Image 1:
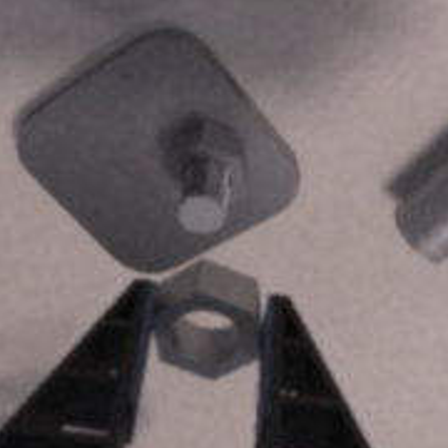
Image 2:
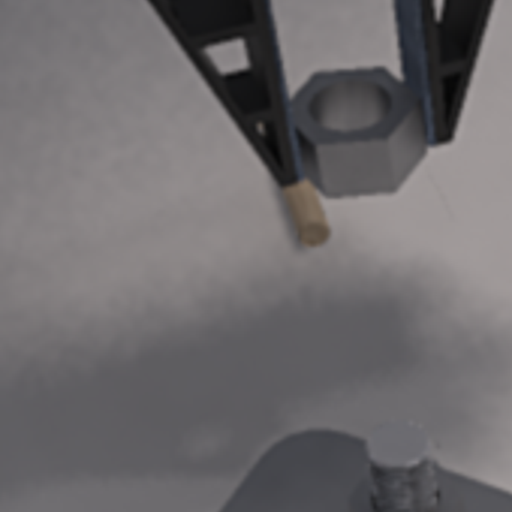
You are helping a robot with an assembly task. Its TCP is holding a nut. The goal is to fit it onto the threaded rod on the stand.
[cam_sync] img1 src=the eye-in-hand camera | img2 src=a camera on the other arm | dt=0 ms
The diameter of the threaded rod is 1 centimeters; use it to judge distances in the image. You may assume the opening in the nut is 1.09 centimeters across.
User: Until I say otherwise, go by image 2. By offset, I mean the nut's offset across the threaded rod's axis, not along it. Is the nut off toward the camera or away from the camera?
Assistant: away from the camera
